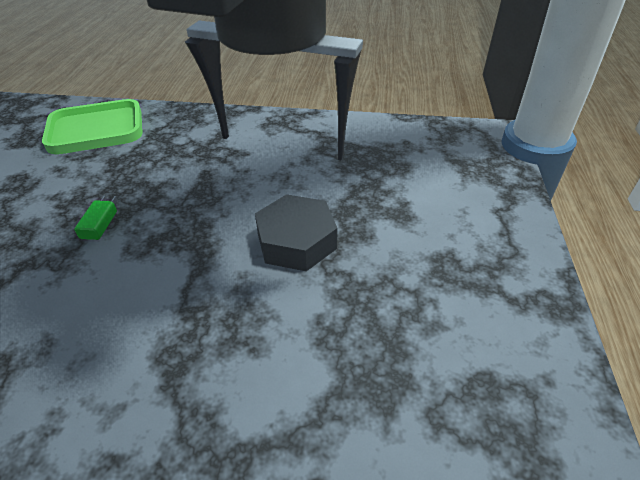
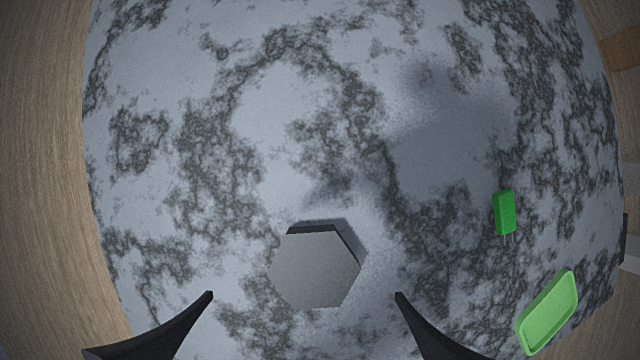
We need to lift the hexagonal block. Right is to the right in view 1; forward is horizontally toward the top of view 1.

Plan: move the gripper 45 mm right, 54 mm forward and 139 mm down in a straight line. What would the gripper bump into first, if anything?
The hexagonal block
